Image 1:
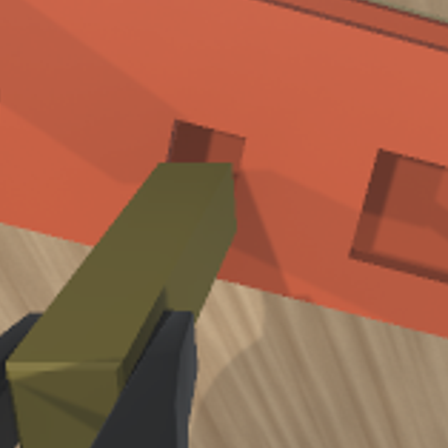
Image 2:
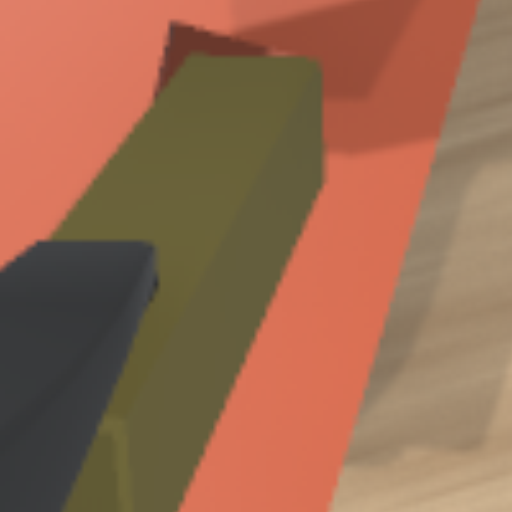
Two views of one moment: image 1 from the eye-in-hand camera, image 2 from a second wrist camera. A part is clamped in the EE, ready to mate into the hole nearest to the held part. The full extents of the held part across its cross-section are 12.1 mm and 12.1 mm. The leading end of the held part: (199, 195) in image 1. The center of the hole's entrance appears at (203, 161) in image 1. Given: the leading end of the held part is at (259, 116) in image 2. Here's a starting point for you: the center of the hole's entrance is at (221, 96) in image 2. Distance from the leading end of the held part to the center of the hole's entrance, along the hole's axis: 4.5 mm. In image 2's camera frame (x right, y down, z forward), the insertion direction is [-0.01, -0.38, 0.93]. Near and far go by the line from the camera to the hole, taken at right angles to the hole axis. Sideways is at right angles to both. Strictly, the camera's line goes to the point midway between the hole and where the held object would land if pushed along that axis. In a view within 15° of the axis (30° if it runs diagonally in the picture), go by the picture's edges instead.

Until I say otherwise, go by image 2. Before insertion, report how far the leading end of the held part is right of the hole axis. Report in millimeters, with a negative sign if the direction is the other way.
4
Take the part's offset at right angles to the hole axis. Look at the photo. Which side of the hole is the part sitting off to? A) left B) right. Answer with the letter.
B
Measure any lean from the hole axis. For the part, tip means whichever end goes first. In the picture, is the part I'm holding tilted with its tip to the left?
No
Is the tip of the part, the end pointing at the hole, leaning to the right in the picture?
Yes
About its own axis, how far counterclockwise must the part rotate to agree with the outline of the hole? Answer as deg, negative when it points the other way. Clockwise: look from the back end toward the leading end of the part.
-16
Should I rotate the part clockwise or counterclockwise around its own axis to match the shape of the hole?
clockwise
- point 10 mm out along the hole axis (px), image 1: (190, 182)
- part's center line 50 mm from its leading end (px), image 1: (118, 332)
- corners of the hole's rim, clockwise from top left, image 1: (174, 118), (246, 137), (231, 203), (161, 185)
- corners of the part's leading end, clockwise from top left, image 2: (197, 58), (315, 61), (319, 172), (204, 169)
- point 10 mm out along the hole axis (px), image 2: (200, 135)
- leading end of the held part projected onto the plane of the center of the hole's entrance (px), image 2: (267, 99)
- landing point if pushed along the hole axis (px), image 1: (204, 186)
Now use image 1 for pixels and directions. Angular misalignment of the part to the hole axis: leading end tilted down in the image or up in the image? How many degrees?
down, 1 degree
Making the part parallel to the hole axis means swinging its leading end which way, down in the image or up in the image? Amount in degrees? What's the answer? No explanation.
up, 1 degree
